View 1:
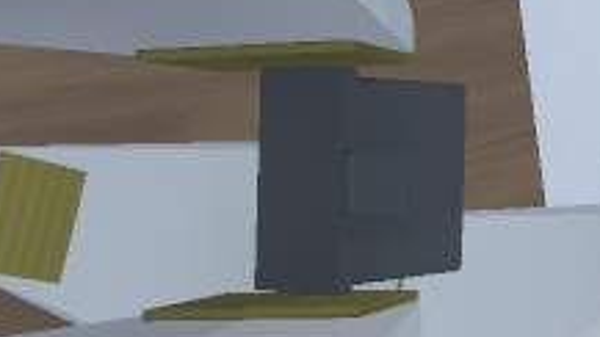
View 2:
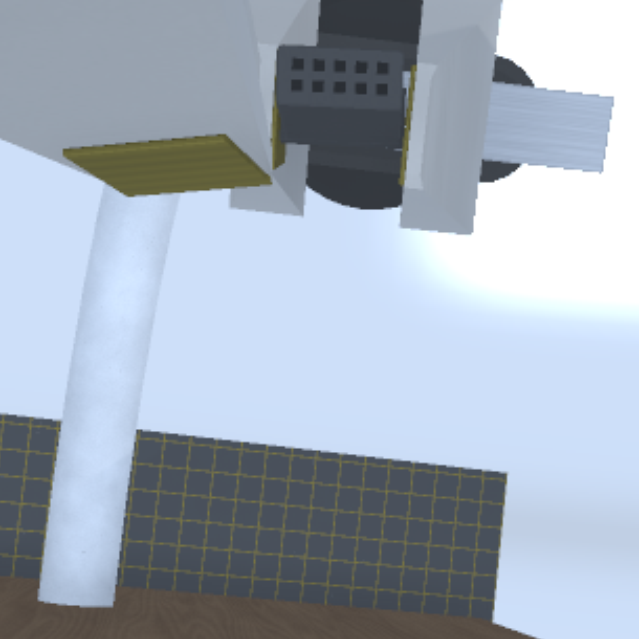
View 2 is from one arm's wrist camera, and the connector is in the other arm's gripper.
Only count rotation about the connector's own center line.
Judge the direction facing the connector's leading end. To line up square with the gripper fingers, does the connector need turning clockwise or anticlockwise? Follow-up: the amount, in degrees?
Clockwise, 4.0°

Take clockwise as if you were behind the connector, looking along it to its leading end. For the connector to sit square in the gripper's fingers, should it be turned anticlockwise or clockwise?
Anticlockwise
